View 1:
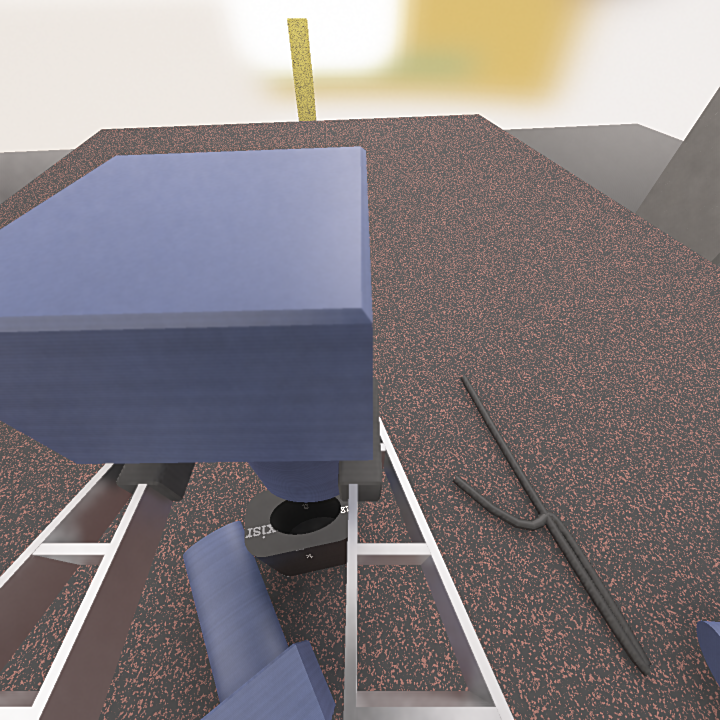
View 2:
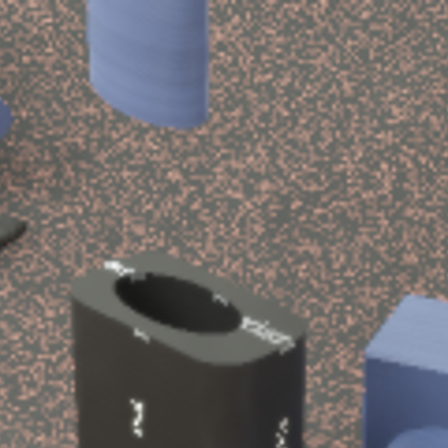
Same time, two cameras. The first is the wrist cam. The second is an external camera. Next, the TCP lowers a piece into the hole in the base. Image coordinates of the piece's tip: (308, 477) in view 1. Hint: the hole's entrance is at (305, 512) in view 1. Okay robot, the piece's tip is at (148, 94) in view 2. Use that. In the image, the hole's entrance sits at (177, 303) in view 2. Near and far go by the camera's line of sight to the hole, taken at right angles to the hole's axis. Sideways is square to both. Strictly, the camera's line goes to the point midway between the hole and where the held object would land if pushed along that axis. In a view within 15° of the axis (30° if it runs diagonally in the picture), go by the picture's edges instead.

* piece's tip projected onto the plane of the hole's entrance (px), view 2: (154, 292)
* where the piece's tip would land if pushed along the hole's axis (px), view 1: (319, 509)
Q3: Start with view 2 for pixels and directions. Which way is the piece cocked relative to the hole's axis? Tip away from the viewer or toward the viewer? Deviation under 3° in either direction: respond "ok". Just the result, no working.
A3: ok
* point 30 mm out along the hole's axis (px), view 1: (296, 493)
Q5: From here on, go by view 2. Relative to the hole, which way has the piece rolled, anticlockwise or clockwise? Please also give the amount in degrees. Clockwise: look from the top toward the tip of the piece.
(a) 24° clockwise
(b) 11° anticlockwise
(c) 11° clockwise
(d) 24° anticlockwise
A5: c
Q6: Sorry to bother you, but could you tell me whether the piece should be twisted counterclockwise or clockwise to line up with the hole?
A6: Counterclockwise
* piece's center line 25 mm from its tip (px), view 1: (297, 449)
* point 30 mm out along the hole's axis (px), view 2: (174, 171)
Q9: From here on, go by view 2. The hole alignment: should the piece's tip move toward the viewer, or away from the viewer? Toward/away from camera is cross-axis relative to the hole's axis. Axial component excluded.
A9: toward
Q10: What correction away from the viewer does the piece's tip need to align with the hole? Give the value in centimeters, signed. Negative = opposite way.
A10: -0.5
